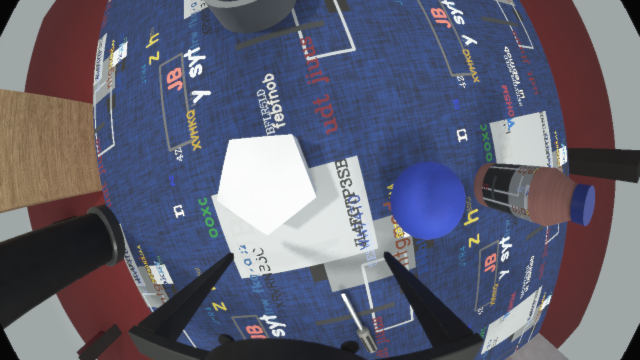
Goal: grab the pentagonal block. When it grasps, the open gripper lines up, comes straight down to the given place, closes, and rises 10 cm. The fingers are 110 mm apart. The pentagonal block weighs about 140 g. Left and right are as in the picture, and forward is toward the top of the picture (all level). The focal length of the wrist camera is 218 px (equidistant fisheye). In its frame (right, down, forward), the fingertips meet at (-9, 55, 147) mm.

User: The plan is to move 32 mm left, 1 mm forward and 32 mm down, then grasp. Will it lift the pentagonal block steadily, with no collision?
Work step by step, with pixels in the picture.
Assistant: Open fingertips: (214, 236) and (336, 238)
Their height above the table: 24 mm
Way in: clear.
Between the pads: nothing. They close 6 mm to the side of it.
Answer: No
